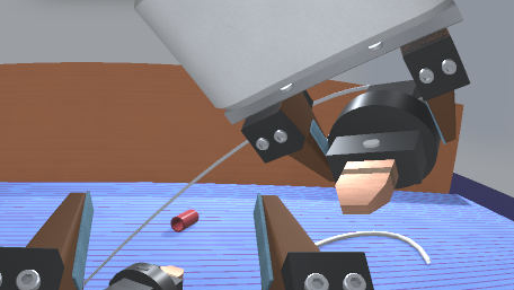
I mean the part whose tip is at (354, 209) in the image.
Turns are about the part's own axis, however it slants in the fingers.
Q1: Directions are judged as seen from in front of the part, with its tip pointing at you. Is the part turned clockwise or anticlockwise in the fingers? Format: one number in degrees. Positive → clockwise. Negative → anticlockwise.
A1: 11

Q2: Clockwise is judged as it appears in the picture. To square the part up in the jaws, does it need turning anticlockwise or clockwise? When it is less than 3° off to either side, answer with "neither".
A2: anticlockwise

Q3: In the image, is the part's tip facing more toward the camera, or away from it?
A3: toward
